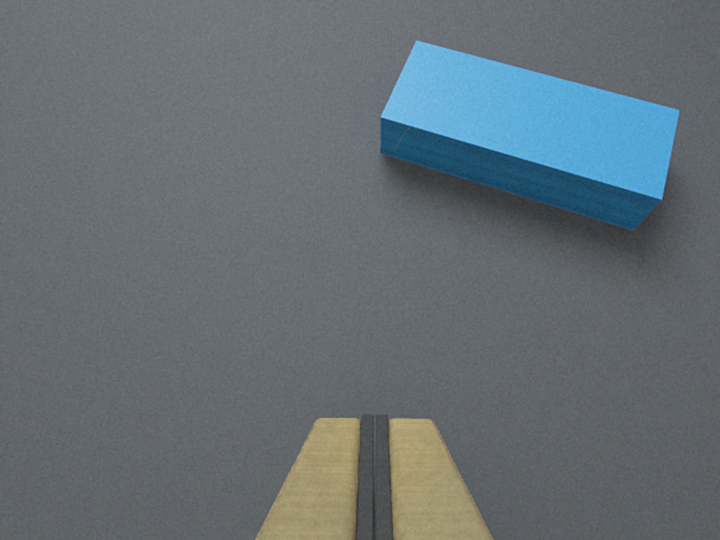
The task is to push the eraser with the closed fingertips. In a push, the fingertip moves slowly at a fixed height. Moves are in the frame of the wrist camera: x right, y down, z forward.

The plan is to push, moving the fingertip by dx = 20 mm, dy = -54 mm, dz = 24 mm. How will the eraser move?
It slides, and turns clockwise by about 20° (seen from above).

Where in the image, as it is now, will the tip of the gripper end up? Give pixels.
(472, 120)

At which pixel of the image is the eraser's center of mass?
(521, 132)

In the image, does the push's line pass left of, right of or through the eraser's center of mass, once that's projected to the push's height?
Left of it
